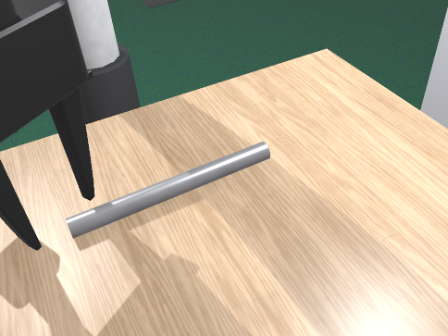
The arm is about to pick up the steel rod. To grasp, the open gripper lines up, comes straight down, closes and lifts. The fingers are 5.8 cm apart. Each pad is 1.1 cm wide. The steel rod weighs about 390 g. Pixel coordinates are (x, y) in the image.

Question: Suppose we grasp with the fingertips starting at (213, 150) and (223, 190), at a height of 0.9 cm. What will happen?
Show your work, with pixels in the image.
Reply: Way in: clear.
The fingers overlap it by 0.9 cm from their tips.
Width at the pads: 2.1 cm
Once gripped, the pads press on it about 20° from head-on.
Weight: about 390 g
Center of mass: (174, 186), 4.5 cm horizontally from the middle of where it's gripped
That's more twist than the pads can resist.
Answer: It swings in the fingers, since they grip too far from its center of mass.
